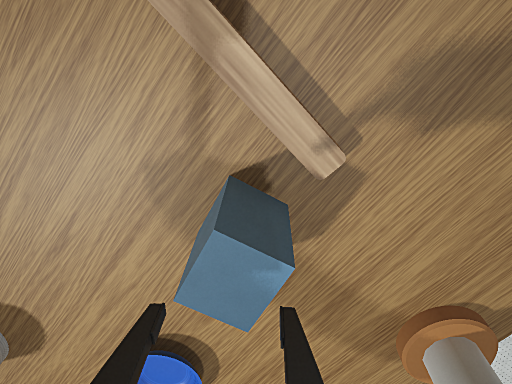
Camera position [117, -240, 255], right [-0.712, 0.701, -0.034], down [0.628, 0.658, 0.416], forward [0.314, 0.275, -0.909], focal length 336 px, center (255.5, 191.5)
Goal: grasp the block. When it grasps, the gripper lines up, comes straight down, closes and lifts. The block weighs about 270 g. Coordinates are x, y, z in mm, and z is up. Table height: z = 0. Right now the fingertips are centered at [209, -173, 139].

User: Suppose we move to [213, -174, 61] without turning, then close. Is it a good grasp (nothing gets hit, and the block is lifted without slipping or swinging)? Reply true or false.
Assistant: false

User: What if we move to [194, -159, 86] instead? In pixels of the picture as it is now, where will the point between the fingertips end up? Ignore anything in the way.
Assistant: [268, 244]

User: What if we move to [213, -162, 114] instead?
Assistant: [239, 291]

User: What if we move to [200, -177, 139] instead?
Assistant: [231, 293]

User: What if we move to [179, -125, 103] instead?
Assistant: [329, 283]

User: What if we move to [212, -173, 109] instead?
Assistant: [225, 271]

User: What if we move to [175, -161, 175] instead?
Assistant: [305, 355]

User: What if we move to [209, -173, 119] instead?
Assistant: [227, 281]
